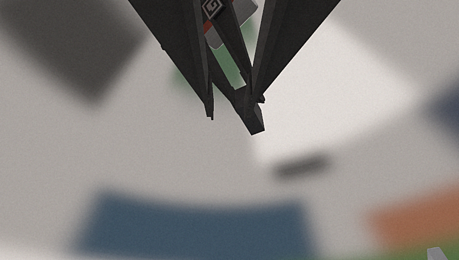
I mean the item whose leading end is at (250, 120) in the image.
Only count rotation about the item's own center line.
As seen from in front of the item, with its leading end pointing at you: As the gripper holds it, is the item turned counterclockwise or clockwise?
clockwise
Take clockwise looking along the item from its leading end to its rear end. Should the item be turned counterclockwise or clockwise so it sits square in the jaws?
counterclockwise
